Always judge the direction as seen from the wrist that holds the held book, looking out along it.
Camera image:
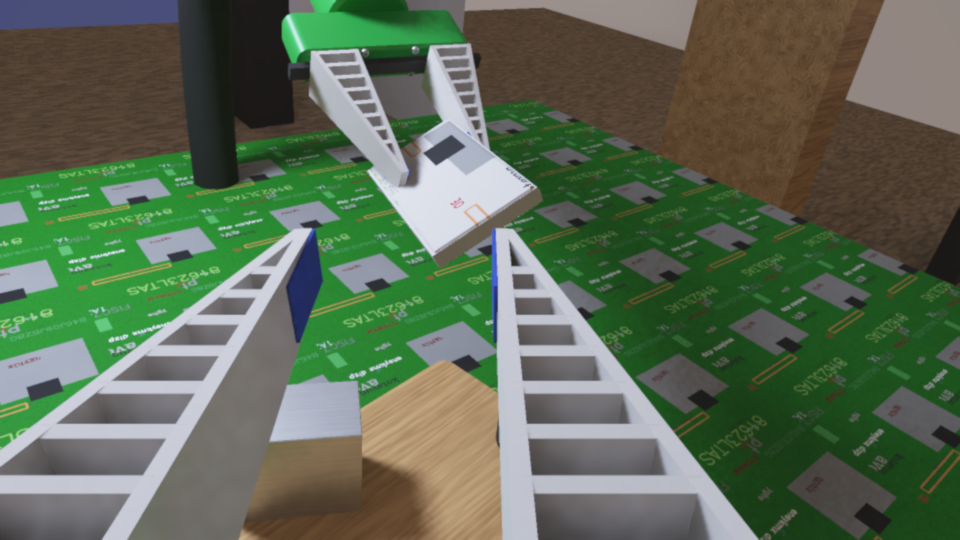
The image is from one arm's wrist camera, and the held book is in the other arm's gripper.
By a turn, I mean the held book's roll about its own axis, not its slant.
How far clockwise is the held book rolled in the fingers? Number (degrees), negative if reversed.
28
